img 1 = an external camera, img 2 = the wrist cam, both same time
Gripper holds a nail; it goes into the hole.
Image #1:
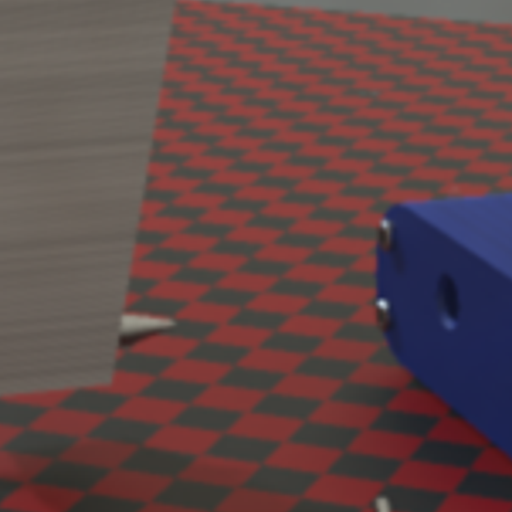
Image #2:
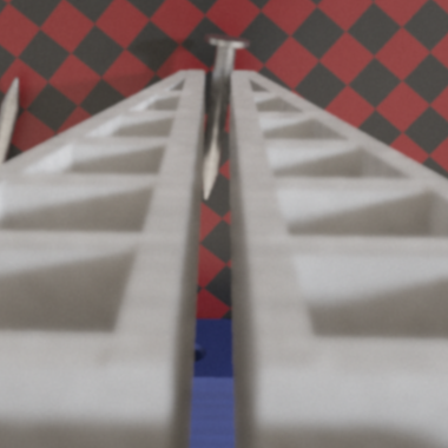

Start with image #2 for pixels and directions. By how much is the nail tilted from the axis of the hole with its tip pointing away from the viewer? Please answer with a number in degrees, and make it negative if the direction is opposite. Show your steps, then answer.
Tip at [205, 198]
30 mm back along its center line: [225, 52]
If it were straight, that would be at [207, 53]
The difference has a component of 2.4 px away from the viewer
At about 1.16 px/mm, that's 2.4 / 1.16 = 2.1 mm
Its rear end leans asin(2.1 / 30) = 4° that way, so its tip points toward the viewer
Answer: -4
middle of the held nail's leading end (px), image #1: [174, 324]
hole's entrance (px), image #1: [447, 301]
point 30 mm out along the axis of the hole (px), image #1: [227, 323]
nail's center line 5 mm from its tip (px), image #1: [135, 329]
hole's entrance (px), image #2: [189, 352]
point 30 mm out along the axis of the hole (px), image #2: [189, 226]
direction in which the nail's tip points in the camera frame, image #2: [-0.13, 0.96, 0.25]
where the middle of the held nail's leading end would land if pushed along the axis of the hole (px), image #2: [204, 351]
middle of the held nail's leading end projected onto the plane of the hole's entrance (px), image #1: [437, 297]
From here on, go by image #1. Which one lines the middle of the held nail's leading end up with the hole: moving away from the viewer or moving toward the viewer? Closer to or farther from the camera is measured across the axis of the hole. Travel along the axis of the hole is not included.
toward
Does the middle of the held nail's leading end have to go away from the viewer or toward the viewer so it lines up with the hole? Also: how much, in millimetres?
3.2 mm toward
